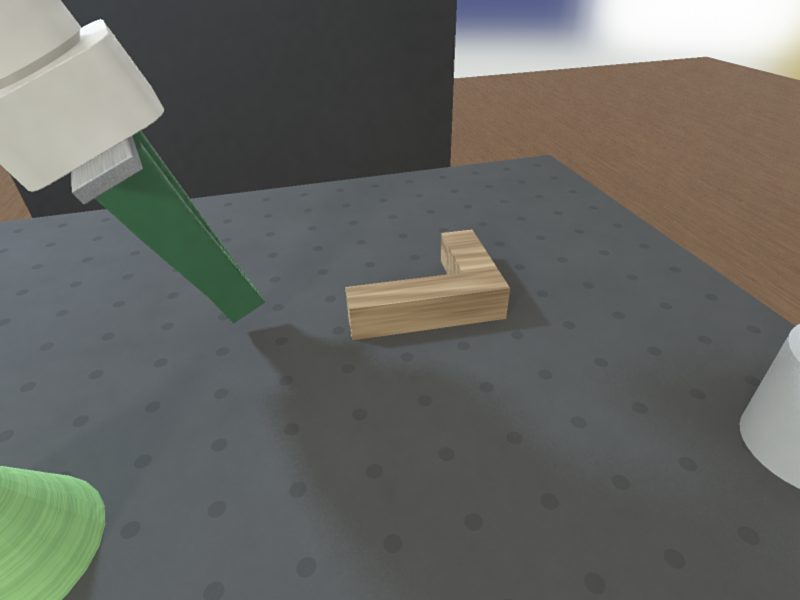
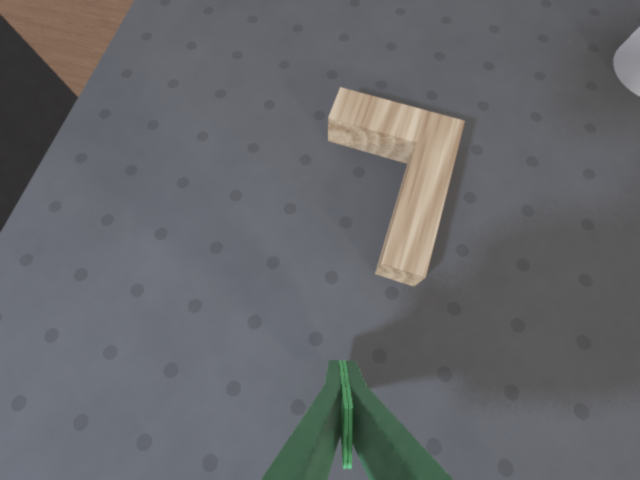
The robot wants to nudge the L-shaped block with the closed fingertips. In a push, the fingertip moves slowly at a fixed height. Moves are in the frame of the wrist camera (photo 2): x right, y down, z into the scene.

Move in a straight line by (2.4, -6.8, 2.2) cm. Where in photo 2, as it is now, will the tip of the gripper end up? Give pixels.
(387, 229)

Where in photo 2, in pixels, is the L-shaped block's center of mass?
(403, 170)

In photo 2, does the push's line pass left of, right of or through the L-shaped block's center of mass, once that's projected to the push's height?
Through it

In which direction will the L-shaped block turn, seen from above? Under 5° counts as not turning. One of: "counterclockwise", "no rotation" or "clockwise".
no rotation
